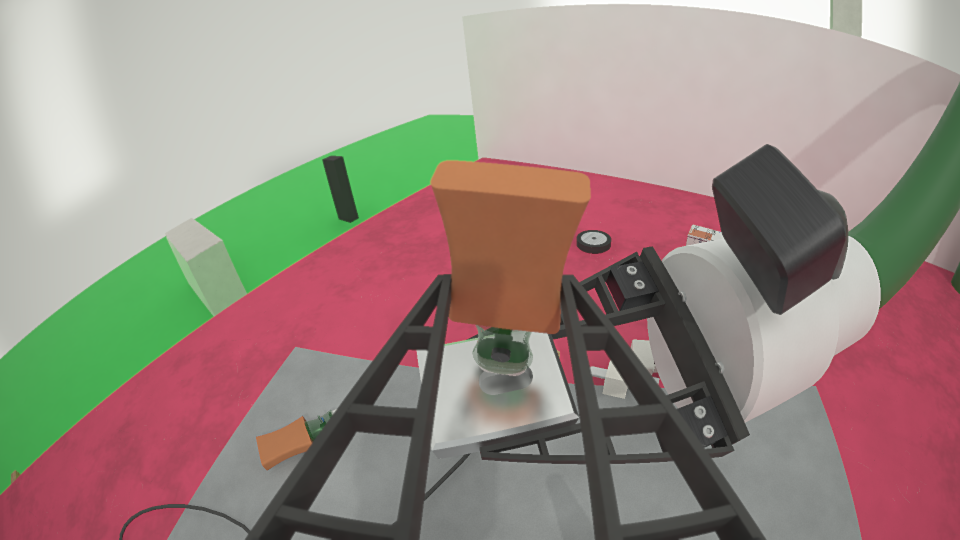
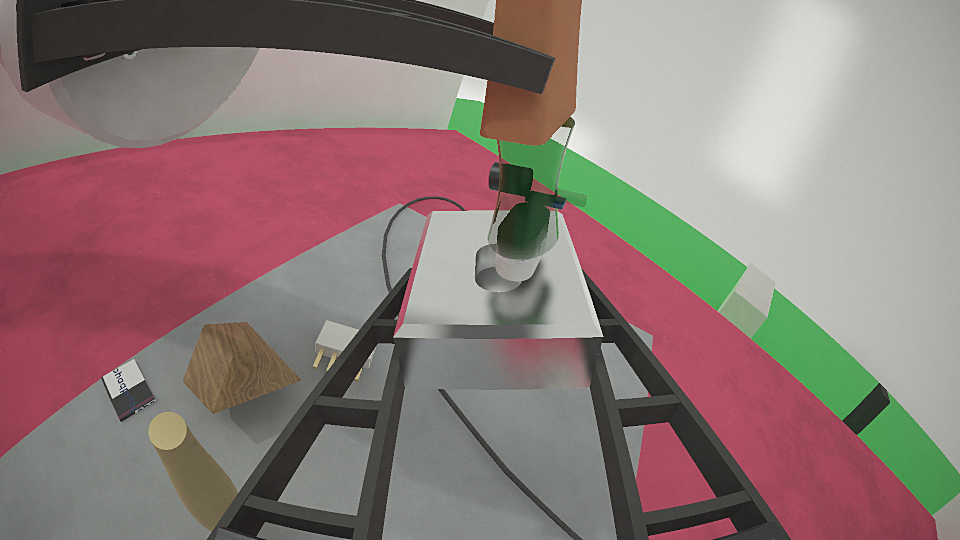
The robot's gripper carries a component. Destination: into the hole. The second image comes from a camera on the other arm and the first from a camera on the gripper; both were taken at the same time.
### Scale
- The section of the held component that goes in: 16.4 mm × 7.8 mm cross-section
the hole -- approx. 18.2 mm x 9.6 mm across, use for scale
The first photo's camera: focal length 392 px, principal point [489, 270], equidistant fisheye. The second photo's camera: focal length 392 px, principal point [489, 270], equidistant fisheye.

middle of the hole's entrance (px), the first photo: [505, 378]
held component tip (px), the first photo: [502, 364]
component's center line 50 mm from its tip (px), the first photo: [507, 261]
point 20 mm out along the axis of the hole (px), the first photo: [506, 351]
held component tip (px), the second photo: [521, 259]
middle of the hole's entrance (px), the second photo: [498, 265]
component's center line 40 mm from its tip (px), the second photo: [540, 60]
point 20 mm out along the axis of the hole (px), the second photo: [499, 175]
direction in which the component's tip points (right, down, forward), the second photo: [-0.04, 0.80, 0.59]
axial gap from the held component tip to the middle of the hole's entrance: 2 mm
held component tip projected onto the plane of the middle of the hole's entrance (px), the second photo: [520, 265]
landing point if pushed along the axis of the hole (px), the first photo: [502, 366]
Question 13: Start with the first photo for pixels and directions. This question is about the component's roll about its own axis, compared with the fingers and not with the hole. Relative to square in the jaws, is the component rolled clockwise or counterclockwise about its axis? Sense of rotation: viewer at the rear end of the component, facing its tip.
clockwise
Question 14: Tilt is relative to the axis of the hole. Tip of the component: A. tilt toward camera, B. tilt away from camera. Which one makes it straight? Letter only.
B
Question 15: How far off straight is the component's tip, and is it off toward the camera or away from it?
3°, toward the camera
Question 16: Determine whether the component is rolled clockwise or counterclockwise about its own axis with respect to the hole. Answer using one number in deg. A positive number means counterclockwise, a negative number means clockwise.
-21
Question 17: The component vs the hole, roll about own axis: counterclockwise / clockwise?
clockwise
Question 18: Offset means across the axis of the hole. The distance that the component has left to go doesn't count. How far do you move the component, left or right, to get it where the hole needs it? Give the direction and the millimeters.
1 mm right
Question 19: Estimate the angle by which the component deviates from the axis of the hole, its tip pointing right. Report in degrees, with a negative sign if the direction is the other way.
-1
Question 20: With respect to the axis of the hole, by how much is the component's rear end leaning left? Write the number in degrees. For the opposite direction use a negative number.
-1
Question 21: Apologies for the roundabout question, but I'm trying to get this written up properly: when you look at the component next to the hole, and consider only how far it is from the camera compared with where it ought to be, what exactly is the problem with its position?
It's too far from the camera
